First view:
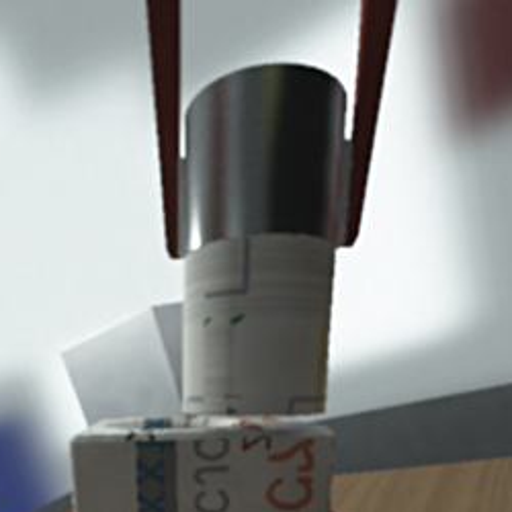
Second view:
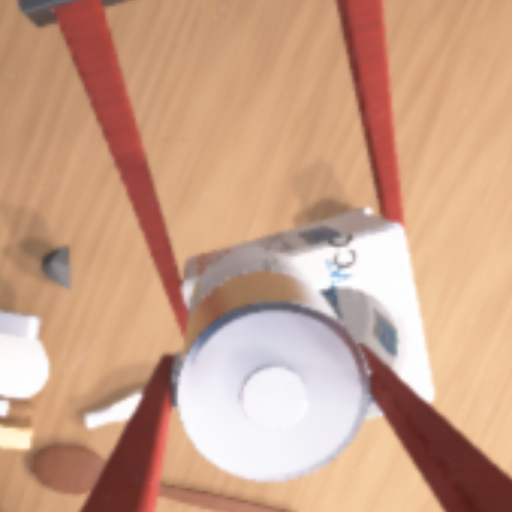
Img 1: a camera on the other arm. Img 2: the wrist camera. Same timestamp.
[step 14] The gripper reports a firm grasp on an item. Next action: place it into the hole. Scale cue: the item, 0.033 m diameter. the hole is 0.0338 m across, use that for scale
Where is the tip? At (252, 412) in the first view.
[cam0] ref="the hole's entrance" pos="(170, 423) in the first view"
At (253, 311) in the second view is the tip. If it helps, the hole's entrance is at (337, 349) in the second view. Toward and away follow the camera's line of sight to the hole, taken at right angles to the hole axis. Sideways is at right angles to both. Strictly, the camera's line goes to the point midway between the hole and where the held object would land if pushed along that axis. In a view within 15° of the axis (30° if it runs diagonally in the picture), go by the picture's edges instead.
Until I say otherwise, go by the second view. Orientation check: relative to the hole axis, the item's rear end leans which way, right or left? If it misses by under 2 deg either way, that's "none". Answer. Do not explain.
none
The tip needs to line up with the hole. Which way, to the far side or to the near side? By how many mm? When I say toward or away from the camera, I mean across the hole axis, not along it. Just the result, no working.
21.2 mm to the far side
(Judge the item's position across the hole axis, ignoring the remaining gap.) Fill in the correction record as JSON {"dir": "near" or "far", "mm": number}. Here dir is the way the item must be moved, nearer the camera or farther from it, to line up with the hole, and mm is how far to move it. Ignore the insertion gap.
{"dir": "far", "mm": 21.2}
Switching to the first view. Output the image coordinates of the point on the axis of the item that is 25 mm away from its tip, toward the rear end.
(256, 300)
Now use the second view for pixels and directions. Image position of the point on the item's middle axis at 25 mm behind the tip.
(259, 337)
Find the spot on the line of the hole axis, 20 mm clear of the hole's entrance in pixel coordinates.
(354, 373)
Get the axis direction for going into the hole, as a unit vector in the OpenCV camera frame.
[-0.02, -0.31, 0.95]
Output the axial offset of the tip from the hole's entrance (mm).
3.2
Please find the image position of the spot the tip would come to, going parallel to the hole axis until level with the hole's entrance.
(252, 308)
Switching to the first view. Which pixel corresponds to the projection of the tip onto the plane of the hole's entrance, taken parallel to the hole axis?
(251, 426)
